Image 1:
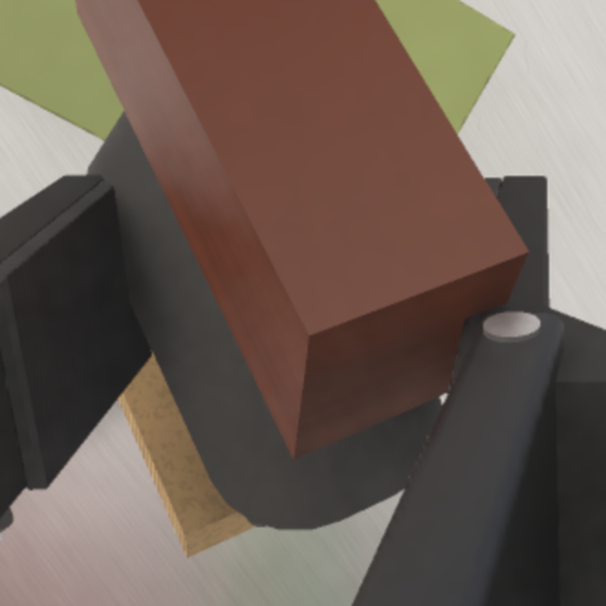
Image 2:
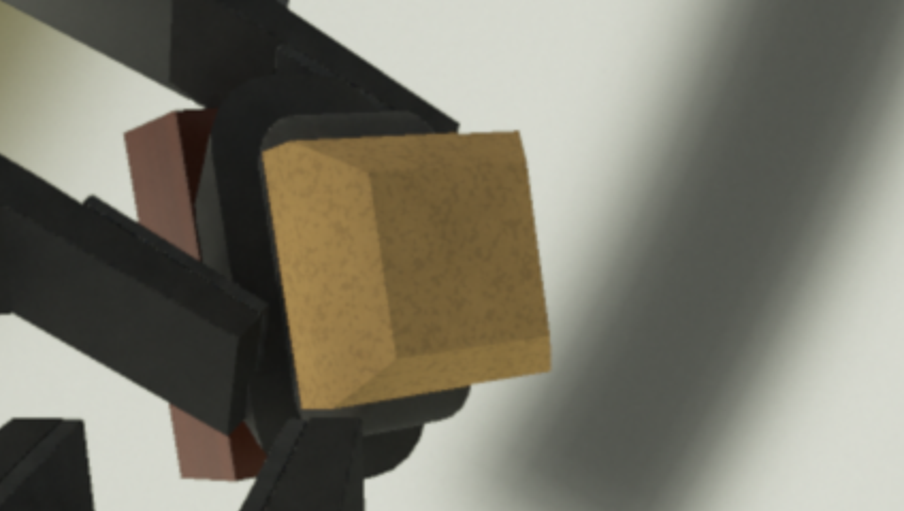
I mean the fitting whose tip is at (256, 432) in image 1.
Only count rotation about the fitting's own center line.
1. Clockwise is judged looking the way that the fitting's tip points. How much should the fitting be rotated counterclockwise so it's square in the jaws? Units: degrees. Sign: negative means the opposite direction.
-31.7
